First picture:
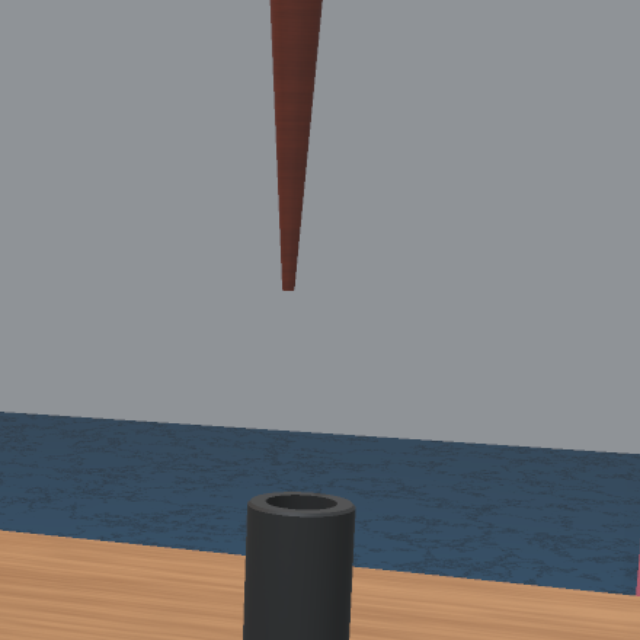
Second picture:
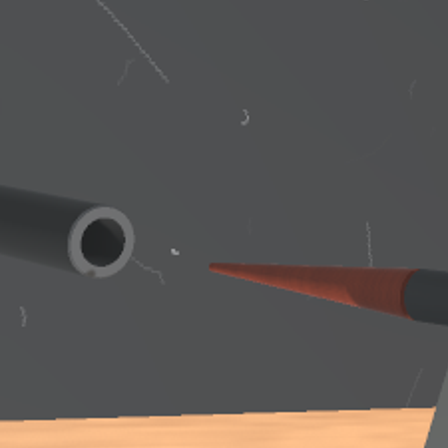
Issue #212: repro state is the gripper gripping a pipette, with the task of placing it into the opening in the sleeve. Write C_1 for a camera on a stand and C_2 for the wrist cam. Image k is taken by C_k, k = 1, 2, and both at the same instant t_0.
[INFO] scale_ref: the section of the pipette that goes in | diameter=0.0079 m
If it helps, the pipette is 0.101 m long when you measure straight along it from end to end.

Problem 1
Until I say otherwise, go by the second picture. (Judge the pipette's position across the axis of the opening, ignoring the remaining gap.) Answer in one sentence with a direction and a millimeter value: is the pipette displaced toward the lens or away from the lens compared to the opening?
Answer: It is displaced 2.9 mm away from the lens.
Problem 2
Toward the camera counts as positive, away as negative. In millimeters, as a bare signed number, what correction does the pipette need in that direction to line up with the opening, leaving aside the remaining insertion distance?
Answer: 2.9
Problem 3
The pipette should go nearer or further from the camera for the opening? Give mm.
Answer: Nearer, 2.9 mm.
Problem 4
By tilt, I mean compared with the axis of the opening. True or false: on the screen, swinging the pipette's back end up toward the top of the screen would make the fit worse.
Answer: True
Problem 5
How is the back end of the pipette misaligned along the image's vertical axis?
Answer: Tilted up
